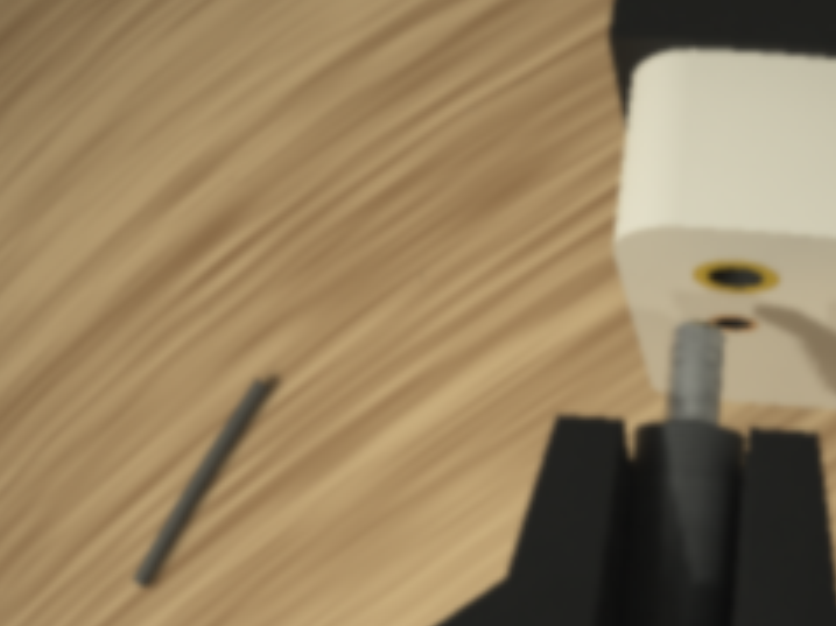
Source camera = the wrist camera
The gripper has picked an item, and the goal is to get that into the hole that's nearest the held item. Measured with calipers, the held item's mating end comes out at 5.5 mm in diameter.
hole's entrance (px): x=735, y=277
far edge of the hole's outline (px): x=734, y=287
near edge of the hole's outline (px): x=737, y=266
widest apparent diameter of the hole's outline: 58 px
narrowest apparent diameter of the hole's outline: 21 px
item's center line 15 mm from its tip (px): x=686, y=474
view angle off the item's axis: 70.4°
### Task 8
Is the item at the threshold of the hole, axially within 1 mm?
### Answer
no
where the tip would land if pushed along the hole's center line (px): x=702, y=276
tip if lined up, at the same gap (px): x=732, y=328
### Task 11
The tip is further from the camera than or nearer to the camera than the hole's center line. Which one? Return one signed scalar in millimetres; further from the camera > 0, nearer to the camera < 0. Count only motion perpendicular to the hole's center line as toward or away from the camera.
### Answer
0.3
